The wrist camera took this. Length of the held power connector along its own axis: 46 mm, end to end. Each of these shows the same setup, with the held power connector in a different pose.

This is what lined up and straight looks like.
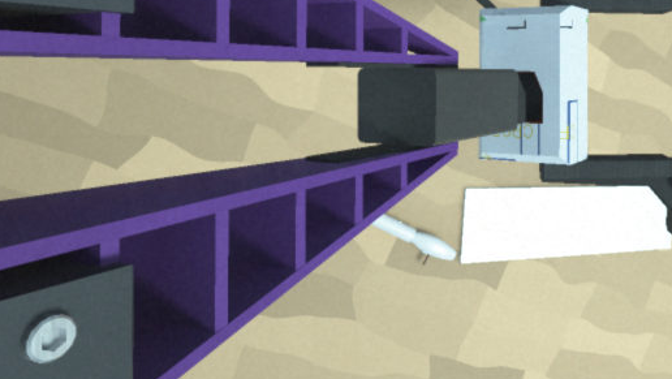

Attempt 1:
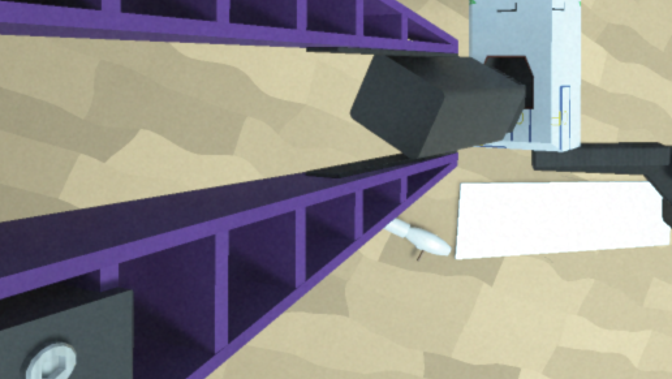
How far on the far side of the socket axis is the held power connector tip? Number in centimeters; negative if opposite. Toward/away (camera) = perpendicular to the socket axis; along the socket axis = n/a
0.03
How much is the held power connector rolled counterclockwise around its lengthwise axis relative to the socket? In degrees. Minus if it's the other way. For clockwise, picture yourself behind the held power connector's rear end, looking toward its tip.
-27
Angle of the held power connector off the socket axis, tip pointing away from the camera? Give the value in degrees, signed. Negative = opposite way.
0
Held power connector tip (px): (500, 97)

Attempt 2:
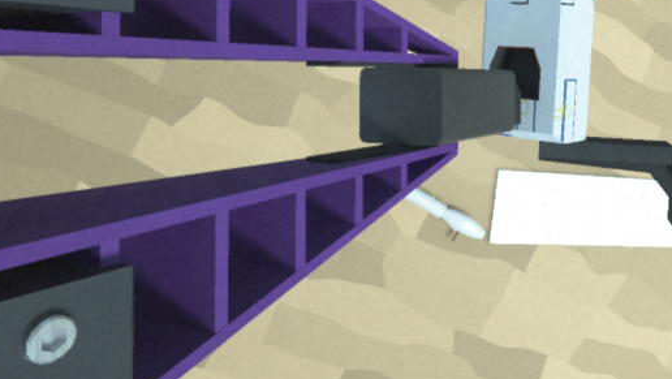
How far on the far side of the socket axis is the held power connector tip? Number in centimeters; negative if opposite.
0.07
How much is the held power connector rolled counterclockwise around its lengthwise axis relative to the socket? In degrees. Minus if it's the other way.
3
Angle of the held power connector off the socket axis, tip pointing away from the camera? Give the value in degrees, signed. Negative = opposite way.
9
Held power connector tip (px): (495, 99)

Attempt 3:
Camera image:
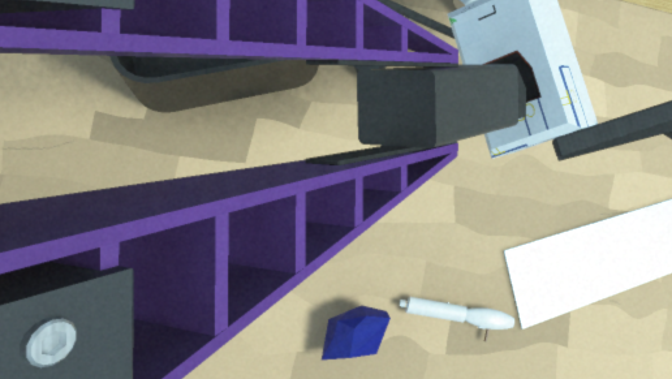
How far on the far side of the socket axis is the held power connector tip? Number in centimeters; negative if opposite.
-0.05
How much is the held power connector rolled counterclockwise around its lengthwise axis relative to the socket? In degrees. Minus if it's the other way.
-20
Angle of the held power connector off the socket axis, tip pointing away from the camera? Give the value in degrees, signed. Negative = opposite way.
0
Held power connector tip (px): (500, 92)

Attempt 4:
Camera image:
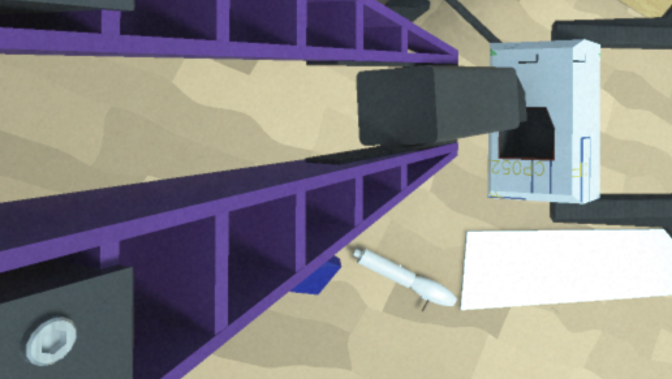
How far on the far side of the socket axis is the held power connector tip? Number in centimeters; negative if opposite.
0.50
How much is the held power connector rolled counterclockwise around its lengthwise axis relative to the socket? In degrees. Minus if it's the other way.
3
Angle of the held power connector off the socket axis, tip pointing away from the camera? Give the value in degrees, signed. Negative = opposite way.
0
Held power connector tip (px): (500, 98)

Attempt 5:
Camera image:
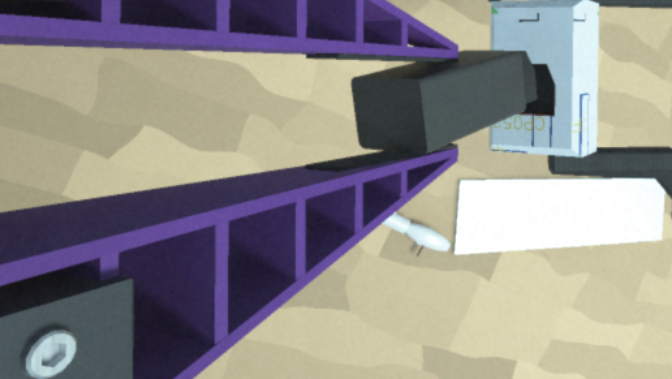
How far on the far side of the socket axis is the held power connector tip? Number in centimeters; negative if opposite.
-0.07
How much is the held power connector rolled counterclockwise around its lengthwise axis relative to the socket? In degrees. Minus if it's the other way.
1
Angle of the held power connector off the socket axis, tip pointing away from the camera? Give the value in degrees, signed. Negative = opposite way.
-10
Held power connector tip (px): (511, 74)

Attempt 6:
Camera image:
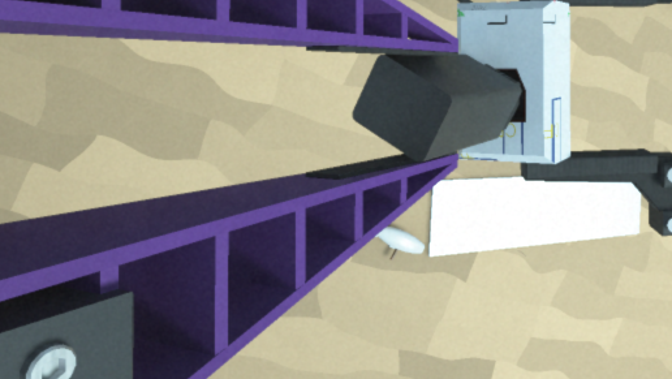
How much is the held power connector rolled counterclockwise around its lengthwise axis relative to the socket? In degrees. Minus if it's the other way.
-29
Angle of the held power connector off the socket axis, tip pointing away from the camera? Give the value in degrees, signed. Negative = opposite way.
0
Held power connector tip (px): (493, 94)

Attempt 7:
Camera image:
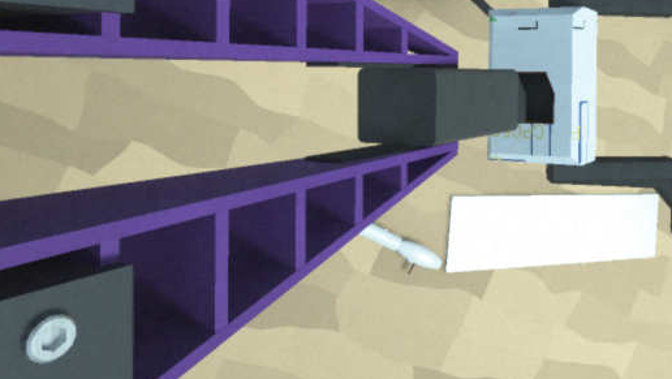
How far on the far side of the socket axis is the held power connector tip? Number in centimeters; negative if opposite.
0.34
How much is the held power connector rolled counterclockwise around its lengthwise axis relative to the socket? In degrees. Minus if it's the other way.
0
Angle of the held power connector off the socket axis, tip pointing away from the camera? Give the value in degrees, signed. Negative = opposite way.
-3
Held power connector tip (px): (500, 98)
